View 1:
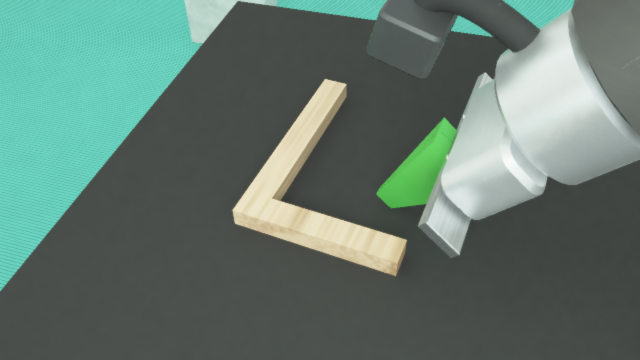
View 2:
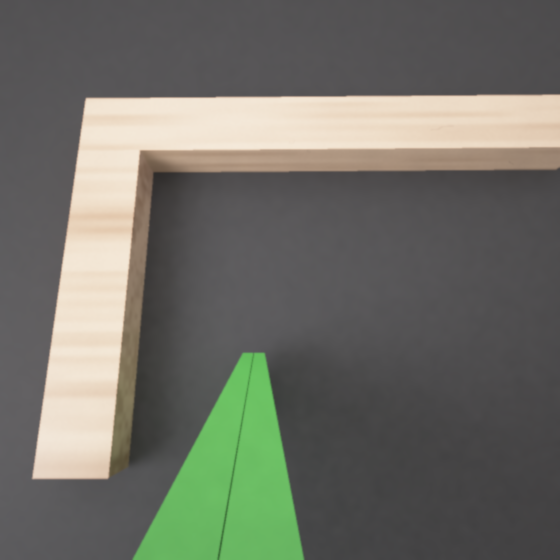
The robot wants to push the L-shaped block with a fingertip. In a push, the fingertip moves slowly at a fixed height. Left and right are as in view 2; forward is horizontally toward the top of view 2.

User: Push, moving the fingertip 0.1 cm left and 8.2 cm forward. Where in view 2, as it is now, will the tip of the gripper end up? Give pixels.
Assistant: (255, 94)

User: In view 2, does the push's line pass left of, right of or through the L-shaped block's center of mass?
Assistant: Through it

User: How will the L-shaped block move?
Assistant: It slides along with almost no turn.
